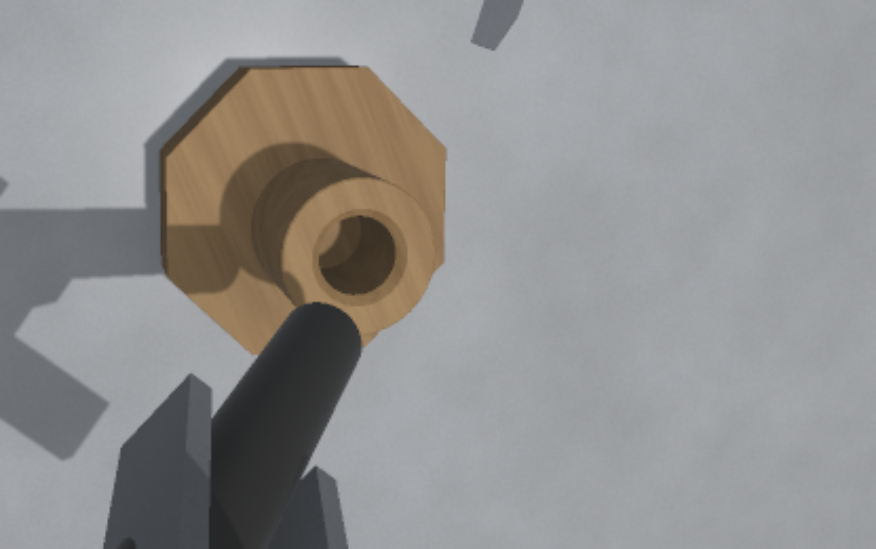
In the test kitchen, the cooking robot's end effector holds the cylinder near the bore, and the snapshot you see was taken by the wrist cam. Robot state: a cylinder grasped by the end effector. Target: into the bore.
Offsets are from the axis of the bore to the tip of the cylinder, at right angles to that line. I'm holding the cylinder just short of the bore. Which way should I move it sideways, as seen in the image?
Right.
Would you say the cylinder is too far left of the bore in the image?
Yes
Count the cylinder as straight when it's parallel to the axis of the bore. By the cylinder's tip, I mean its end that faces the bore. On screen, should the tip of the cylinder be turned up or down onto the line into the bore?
down
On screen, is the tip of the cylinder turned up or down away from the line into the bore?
up
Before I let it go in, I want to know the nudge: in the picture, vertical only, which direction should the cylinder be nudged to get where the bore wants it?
Up
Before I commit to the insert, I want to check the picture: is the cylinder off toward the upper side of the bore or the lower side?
It's off toward the lower side in the picture.
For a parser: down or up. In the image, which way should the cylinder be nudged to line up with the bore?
up
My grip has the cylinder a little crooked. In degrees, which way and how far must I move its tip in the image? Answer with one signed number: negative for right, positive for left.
29.6°
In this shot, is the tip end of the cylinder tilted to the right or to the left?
It's tilted to the right.
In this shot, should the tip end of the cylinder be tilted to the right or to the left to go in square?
It should be tilted to the left.
